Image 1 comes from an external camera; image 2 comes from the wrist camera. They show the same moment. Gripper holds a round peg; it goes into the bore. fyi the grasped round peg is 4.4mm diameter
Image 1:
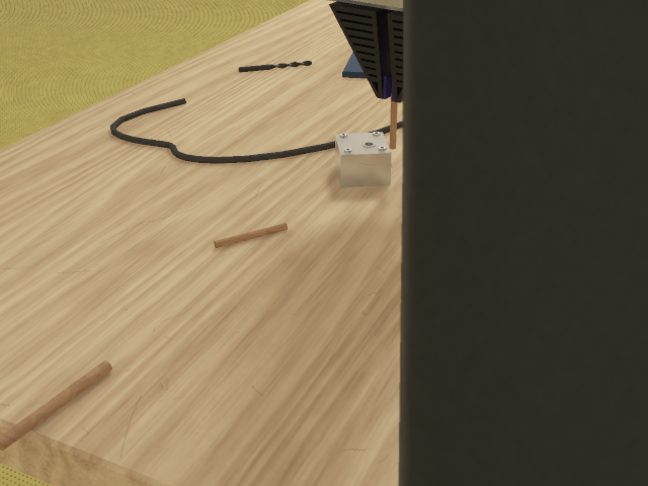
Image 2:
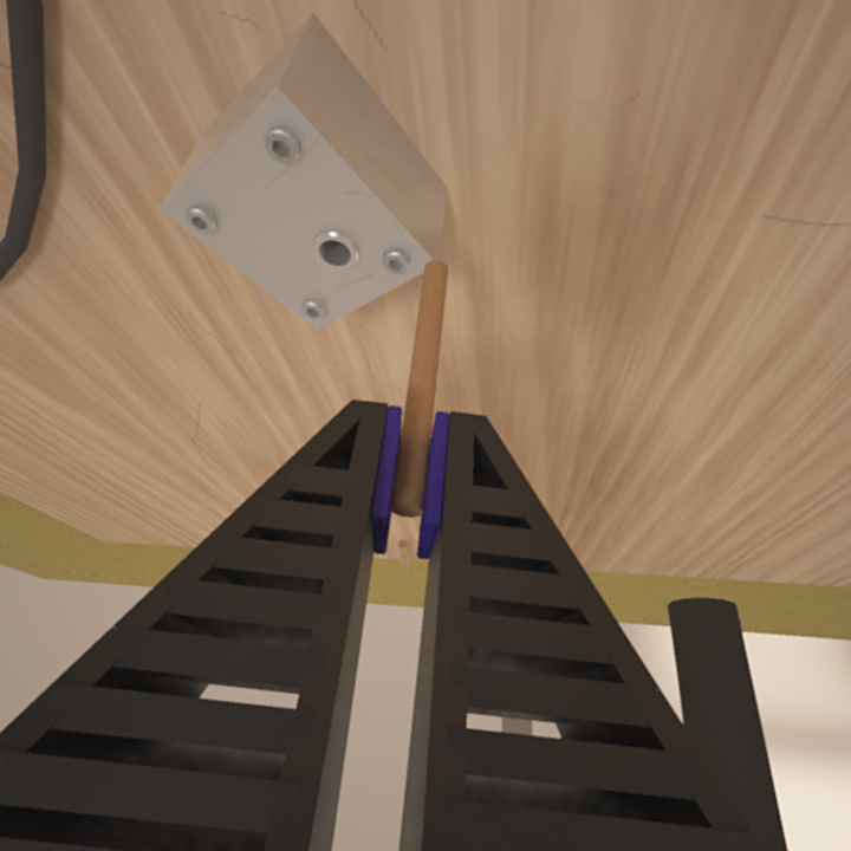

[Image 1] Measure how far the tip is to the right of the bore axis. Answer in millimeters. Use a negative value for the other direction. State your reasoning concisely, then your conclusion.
Tip at (392, 147), bore at (368, 144)
Gap along the axis ≈ 1.5 mm
Pushed straight in, it lands at (392, 150)
Its miss has a component of 23.8 px to the right
Scale that way ≈ 1.48 px/mm
Offset = 23.8 / 1.48 = 16.1 mm
Answer: +16.1

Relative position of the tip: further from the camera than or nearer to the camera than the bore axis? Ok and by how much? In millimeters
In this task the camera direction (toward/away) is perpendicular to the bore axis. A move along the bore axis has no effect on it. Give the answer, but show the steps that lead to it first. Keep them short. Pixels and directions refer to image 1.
Image 1: tip at (392, 147), bore at (368, 144)
Image 2: tip at (436, 269), bore at (335, 253)
Let g be the gap along the axis, d the offset away from image 1's camera, and s the offset to the right in image 1
s ≈ 16.1 mm
In image 1 it looks -2.5 mm out along the axis: 0.92 g + 0.39 d - 0.01 s = -2.5
In image 2 it looks -3.2 mm out along the axis: 0.68 g - 0.48 d - 0.55 s = -3.2
Solving: g = 1.5 mm, d = -9.6 mm
Answer: 9.6 mm nearer

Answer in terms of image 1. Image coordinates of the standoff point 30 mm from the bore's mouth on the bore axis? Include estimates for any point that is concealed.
(369, 102)

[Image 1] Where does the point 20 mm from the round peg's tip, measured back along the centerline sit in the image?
(393, 119)

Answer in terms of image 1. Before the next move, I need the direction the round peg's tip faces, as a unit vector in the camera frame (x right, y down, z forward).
[0.01, 0.86, 0.50]

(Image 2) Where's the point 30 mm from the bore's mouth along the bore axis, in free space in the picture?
(298, 386)

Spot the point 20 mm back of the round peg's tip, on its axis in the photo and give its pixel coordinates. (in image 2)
(425, 356)

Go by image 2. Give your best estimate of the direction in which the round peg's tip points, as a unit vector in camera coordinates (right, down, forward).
[0.10, -0.86, 0.51]

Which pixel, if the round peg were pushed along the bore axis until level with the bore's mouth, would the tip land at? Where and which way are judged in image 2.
(436, 263)

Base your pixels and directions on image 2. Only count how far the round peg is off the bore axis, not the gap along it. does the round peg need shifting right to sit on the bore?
no
